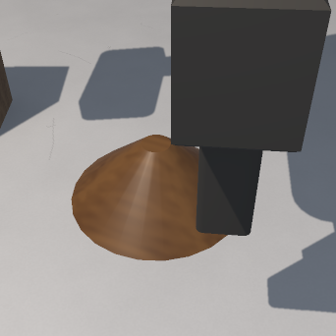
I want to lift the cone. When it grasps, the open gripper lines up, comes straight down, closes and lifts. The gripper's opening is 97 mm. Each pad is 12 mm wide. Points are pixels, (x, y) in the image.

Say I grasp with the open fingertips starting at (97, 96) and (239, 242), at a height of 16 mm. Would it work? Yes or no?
No
